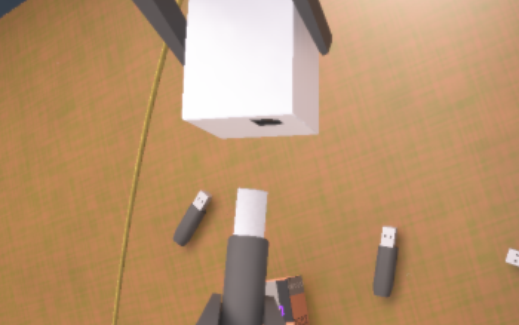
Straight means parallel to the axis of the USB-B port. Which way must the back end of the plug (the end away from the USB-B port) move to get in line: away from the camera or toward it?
Away from the camera
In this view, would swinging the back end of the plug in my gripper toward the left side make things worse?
Yes
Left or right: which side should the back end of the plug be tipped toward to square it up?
Right
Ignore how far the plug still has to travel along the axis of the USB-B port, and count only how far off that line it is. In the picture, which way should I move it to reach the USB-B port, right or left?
right
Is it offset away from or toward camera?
Toward
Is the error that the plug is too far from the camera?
No
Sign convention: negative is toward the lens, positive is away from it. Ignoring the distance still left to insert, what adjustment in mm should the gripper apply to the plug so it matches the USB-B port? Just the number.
6
